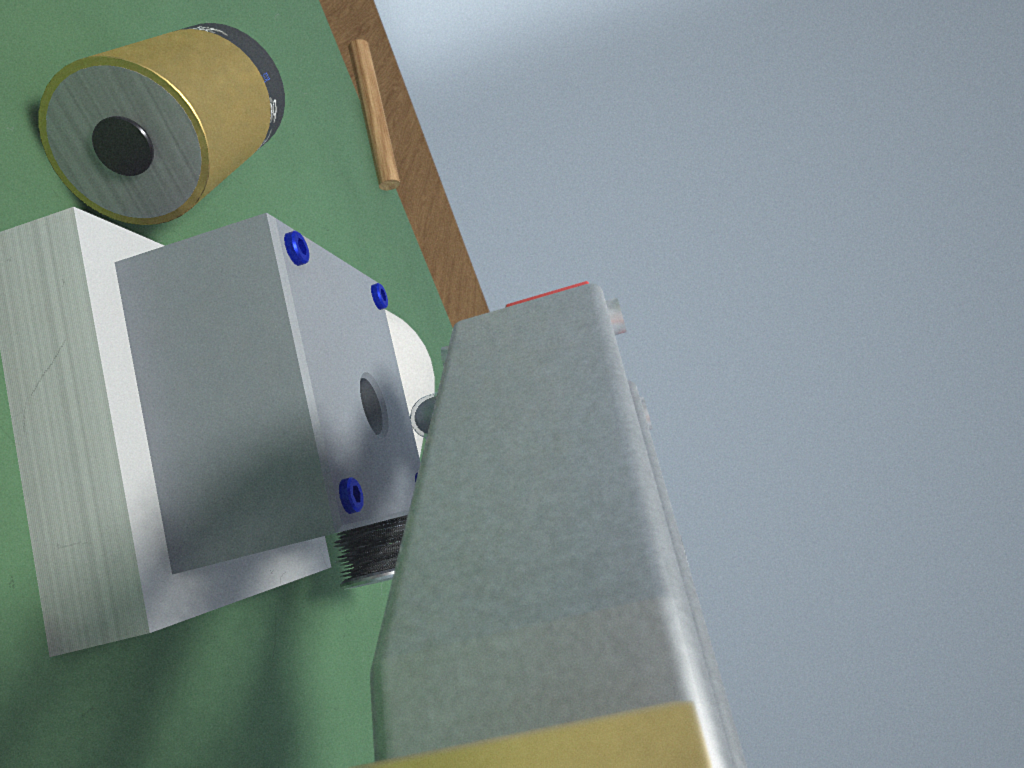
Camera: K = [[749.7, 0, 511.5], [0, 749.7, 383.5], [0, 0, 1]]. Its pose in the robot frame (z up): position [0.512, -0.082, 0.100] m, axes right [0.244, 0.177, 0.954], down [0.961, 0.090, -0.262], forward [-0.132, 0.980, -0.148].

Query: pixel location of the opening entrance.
(374, 405)
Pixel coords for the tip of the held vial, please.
(412, 422)
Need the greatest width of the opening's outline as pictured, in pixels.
59
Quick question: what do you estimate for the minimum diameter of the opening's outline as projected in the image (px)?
20
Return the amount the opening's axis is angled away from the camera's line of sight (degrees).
71.1
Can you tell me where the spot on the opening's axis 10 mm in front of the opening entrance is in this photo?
(420, 392)
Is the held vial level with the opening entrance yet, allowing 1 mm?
No
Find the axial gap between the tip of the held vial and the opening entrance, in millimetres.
9.1
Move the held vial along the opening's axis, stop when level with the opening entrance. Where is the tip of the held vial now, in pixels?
(368, 434)
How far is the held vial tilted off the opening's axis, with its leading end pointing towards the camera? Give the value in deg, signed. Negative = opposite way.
0.0
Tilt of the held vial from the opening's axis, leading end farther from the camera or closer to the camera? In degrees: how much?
0.0 degrees
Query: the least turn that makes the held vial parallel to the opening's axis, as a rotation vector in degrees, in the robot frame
[0, 0, 0]
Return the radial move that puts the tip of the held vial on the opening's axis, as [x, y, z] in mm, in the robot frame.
[-6.4, 7.3, 0.0]
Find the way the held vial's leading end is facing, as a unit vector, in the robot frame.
[0.00, 0.00, -1.00]
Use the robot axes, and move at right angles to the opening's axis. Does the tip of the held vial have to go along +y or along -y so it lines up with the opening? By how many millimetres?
7.3 mm +y
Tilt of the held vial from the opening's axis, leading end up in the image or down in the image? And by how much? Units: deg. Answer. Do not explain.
0.0 degrees
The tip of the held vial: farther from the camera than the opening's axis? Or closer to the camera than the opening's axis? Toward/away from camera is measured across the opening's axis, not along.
Closer
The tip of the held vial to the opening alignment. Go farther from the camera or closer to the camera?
Farther
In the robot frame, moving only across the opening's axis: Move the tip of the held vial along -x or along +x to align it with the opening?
-x
